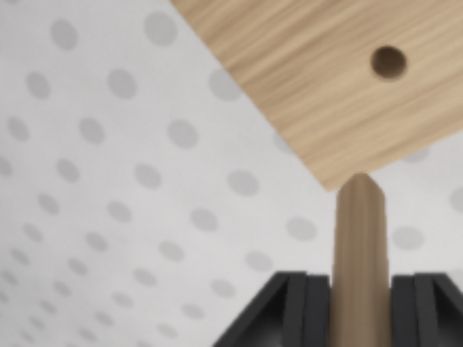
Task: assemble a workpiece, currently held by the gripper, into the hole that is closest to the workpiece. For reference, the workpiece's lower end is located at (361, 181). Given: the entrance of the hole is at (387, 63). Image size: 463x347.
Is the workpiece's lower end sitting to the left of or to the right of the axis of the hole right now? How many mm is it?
Right, 0.6 mm

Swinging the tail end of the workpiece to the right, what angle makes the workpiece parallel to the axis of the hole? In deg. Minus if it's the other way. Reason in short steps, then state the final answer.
Tip at (361, 181)
20 mm back along its center line: (360, 291)
If it were straight, that would be at (333, 290)
The difference has a component of 26.0 px to the right
At about 9.05 px/mm, that's 26.0 / 9.05 = 2.9 mm
Its tail end leans asin(2.9 / 20) = 8° that way, so its tip points to the left
=> -8

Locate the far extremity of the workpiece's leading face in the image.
(358, 190)

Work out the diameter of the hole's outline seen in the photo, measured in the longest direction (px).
36 px

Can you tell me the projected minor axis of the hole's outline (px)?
32 px

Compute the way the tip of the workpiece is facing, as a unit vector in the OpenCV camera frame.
[-0.01, -0.63, 0.78]

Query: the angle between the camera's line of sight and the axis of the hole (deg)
26°

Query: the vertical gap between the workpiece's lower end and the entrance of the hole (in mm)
42.1 mm

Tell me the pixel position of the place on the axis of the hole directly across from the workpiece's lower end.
(354, 191)

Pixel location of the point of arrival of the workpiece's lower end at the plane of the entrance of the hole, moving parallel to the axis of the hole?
(392, 55)
